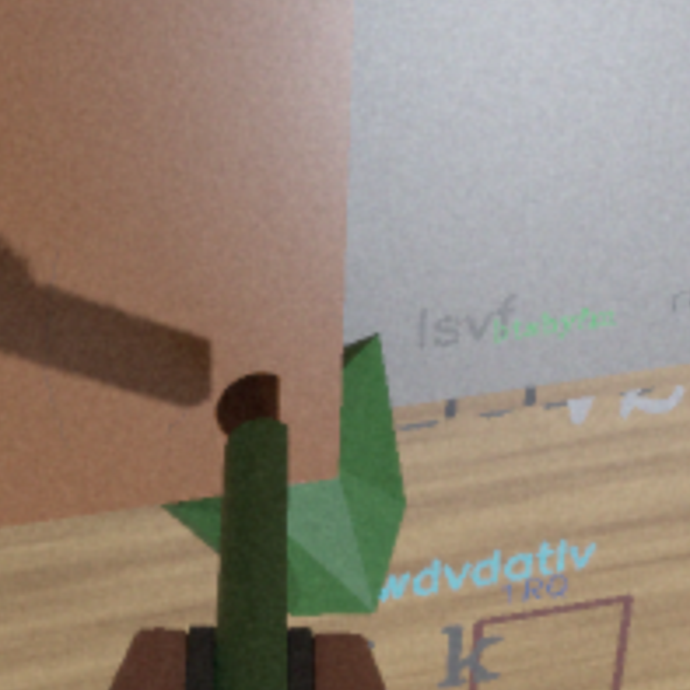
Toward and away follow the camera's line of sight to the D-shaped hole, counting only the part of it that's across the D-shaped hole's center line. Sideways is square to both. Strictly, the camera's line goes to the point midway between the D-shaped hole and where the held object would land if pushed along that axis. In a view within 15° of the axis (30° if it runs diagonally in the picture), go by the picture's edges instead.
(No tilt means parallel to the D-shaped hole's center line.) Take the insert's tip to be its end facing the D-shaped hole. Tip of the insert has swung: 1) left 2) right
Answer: 2
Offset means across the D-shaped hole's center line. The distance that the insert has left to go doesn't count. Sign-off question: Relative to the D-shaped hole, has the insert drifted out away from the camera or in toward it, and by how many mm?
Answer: In toward the camera, 2 mm
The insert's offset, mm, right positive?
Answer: -1 mm
